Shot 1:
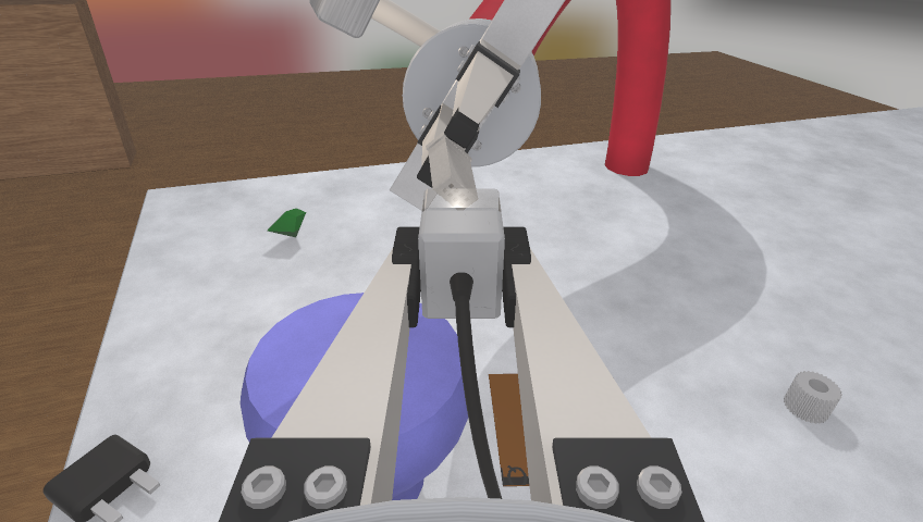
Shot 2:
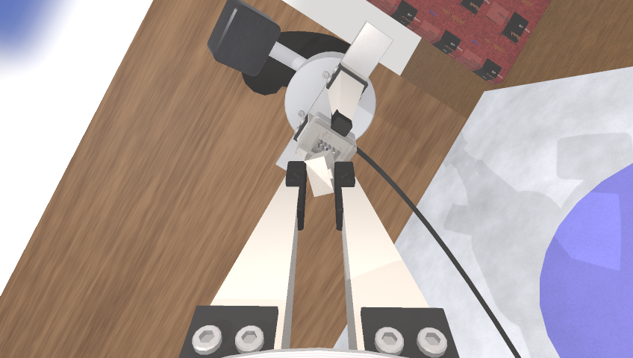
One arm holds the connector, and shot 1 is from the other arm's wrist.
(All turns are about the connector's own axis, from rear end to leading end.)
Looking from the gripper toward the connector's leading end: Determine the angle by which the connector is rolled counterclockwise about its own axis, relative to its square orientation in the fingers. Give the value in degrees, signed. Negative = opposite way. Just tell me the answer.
16
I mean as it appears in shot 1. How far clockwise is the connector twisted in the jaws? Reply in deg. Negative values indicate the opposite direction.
16
